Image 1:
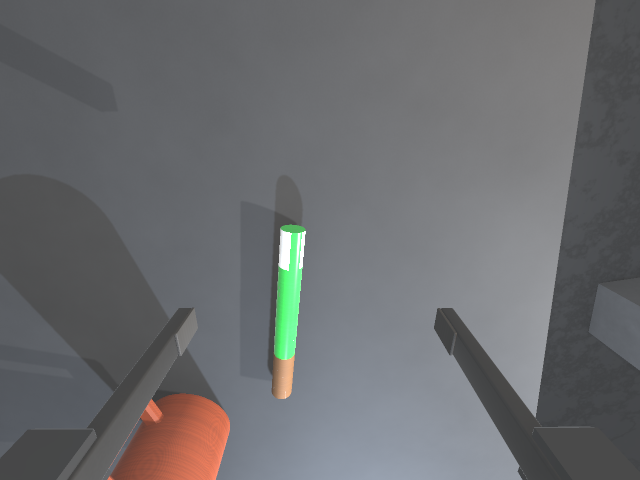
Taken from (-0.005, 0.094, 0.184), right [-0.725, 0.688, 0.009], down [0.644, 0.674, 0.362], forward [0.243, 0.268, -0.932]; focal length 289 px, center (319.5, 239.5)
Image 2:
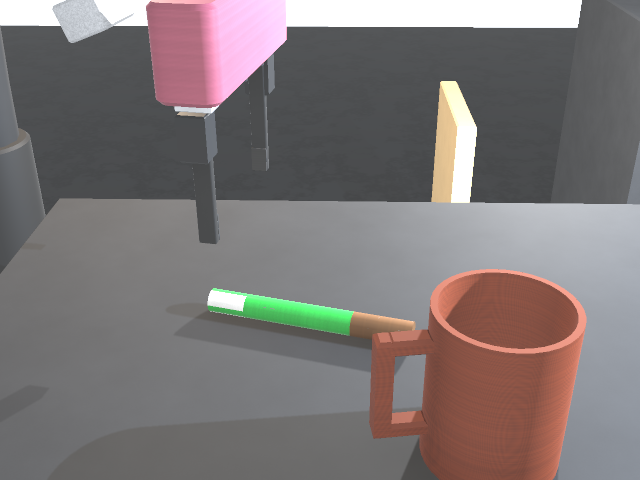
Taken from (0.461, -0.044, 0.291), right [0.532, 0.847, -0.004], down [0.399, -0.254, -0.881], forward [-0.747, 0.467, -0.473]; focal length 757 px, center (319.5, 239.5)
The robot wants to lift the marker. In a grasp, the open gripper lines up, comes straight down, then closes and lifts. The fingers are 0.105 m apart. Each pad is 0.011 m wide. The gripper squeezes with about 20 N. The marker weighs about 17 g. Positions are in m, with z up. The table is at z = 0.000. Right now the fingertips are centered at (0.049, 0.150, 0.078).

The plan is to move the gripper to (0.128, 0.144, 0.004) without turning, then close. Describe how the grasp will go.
It's held firmly, and lifts cleanly.

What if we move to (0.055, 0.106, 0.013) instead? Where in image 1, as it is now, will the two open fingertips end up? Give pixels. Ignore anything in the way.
(174, 215) and (346, 215)

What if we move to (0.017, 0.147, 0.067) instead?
(245, 258) and (481, 259)
